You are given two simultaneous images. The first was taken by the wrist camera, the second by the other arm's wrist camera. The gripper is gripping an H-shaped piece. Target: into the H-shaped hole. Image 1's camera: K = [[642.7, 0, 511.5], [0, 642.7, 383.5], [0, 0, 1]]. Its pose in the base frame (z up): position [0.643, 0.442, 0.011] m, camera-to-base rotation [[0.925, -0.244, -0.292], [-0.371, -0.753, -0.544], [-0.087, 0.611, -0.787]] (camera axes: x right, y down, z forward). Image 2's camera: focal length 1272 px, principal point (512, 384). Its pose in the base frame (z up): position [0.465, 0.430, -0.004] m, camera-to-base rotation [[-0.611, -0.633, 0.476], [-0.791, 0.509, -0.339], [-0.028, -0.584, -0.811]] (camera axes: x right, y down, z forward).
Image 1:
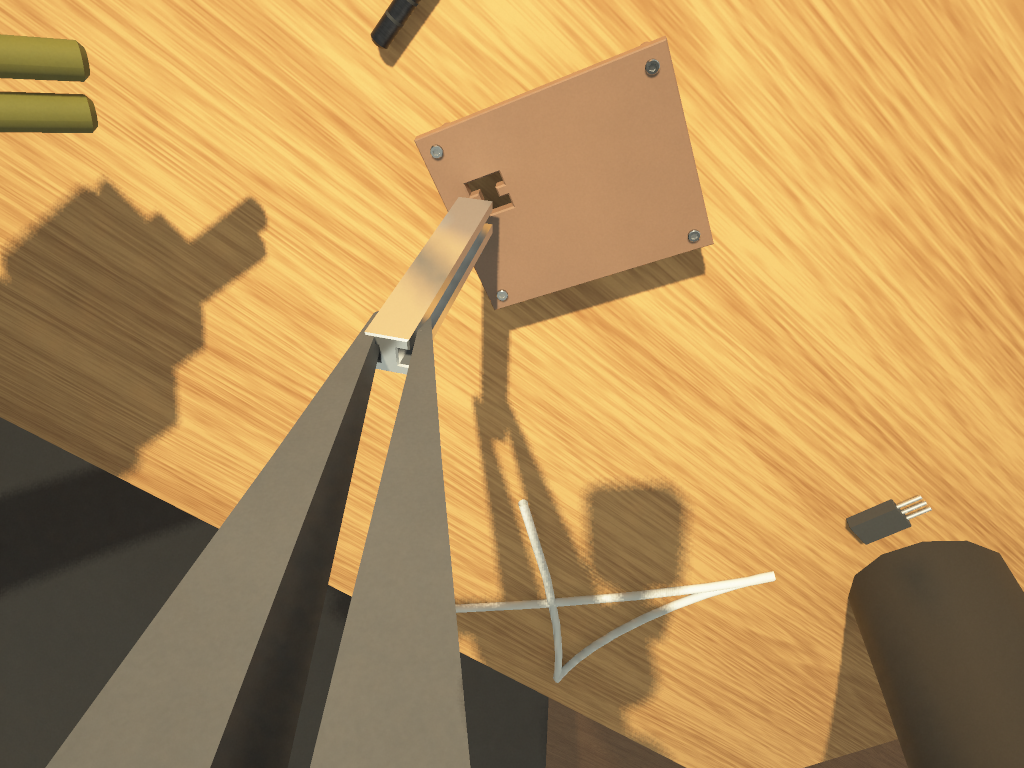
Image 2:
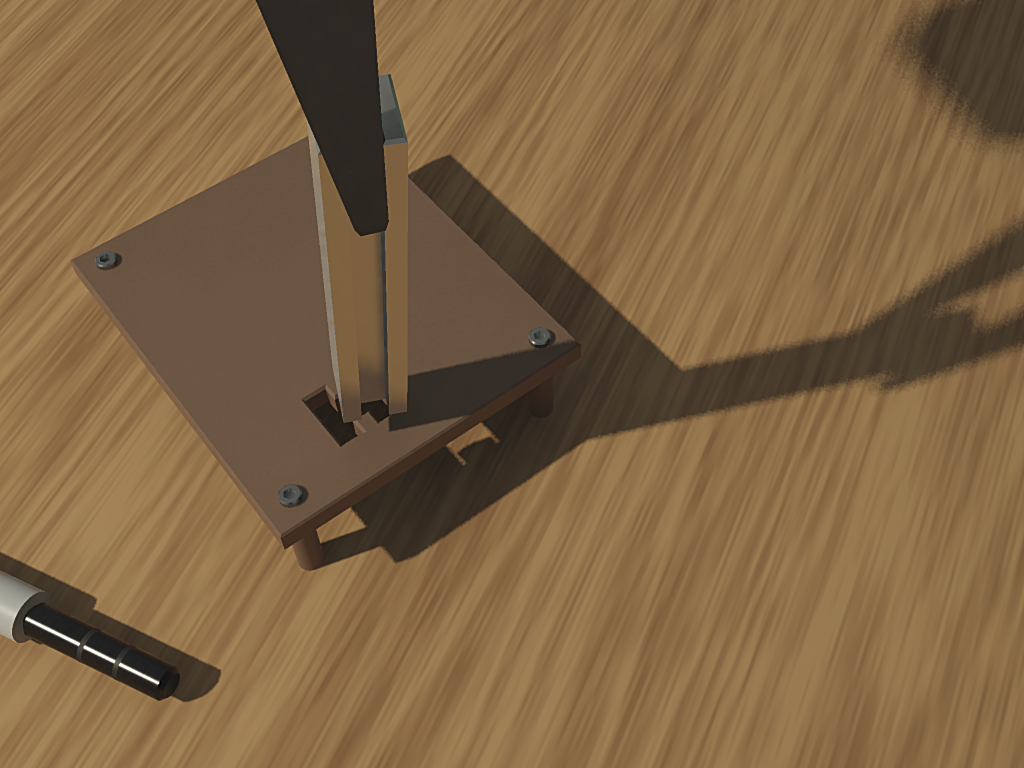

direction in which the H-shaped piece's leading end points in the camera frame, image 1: [0.24, -0.64, 0.73]
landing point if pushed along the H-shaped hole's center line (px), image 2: (374, 413)
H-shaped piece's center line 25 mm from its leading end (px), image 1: (452, 253)
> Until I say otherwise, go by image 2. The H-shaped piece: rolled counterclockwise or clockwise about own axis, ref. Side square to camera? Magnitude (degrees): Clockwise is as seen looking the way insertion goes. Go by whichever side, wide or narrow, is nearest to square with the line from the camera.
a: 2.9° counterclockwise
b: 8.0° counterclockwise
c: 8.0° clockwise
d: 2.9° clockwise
b
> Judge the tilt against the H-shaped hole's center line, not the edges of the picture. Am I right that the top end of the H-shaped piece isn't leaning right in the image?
No
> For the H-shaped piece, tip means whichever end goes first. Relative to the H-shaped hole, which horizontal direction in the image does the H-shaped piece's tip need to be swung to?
Right
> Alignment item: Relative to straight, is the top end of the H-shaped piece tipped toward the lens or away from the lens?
The top end is tipped 8.9° toward the lens.
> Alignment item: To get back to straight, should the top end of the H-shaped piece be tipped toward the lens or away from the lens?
The top end should be tipped 8.9° away from the lens.
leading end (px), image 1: (476, 214)
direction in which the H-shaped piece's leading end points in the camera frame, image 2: [-0.07, 0.47, 0.88]
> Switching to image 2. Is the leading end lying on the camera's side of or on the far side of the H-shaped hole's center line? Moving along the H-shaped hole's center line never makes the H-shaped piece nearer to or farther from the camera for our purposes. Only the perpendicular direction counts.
camera's side
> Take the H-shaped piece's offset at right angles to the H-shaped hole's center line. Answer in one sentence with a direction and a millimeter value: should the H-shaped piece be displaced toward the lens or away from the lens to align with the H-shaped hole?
It should be displaced 3.2 mm away from the lens.
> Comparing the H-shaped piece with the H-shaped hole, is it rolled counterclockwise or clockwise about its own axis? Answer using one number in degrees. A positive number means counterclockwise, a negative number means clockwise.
-23.9
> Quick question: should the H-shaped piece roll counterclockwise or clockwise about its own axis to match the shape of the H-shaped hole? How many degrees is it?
23.9° counterclockwise
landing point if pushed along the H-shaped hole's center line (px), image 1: (479, 205)
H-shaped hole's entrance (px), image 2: (351, 403)
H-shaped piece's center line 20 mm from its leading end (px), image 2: (366, 332)
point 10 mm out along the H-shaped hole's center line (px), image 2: (344, 370)
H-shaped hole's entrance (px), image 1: (488, 195)
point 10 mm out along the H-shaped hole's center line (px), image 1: (485, 208)
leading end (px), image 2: (369, 390)
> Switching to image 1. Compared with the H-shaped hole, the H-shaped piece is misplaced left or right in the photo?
Left
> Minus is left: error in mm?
-2.1 mm
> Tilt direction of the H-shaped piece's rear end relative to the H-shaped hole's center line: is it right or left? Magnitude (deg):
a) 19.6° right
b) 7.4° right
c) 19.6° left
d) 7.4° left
d
